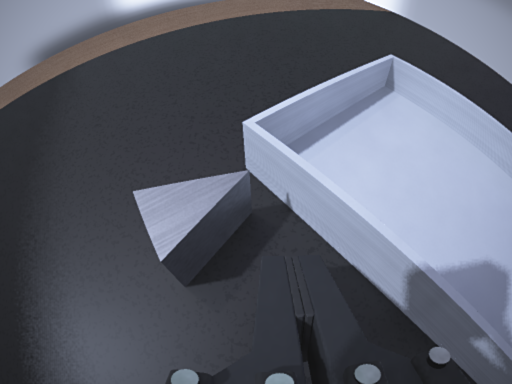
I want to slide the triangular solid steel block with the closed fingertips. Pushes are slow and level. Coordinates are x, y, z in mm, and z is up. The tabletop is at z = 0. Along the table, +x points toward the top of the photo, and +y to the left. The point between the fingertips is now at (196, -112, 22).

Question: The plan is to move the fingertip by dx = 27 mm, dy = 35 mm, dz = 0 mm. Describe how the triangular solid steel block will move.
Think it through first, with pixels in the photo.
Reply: The push goes from (290, 278) to (200, 214).
In the photo, it goes mostly left.
The center of mass is at (189, 225). Projected to the push's height, it's at (186, 218).
The push's line passes above the center of mass.
Pushing left, above the center of mass, turns it counterclockwise.
Answer: It slides, and turns counterclockwise by about 30° (seen from above).
